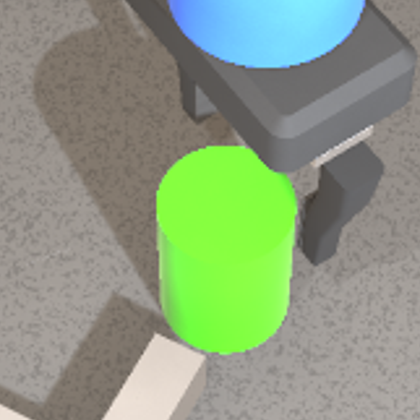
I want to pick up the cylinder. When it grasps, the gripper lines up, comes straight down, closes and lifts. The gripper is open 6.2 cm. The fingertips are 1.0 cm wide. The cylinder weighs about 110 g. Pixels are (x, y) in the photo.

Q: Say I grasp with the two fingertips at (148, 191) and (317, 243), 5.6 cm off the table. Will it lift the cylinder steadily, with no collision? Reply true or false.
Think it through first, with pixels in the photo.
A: Way in: clear.
The fingers overlap it by 1.0 cm from their tips.
Width at the pads: 4.7 cm
Once gripped, the pads press on it head-on.
Weight: about 110 g
Center of mass: (225, 252), 0.2 cm horizontally from the middle of where it's gripped
The pads can hold that.
Answer: true
